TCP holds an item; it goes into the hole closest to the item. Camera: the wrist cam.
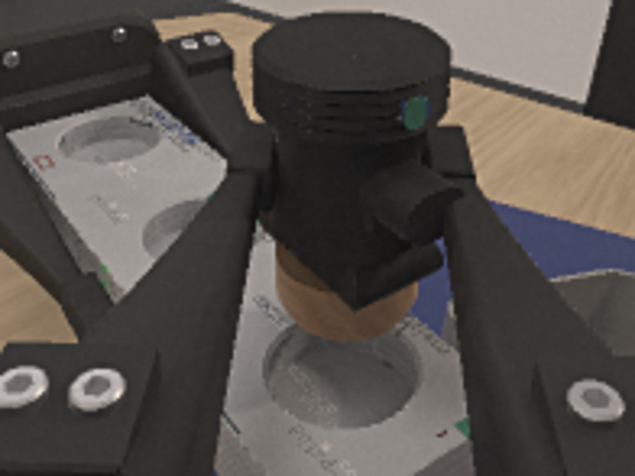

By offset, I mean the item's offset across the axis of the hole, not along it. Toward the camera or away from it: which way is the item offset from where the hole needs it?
Away

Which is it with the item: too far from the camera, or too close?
Too far from the camera, 8.3 mm.
